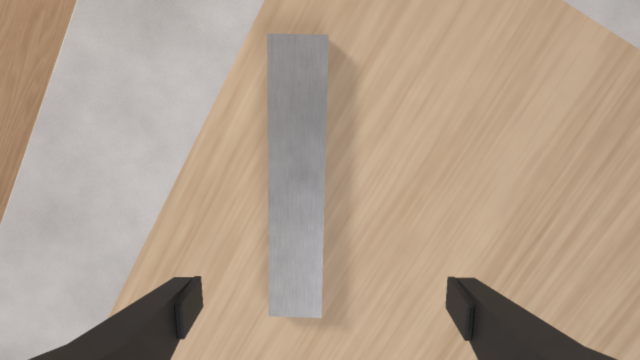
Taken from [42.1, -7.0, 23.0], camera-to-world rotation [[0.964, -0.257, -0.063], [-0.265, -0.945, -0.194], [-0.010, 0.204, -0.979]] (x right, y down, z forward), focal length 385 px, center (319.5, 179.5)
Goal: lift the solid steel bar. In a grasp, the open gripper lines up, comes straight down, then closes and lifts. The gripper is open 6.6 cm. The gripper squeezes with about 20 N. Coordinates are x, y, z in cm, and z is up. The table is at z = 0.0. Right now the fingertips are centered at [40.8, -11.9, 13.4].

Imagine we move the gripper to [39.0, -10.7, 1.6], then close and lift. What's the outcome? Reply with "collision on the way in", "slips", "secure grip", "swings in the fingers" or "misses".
misses
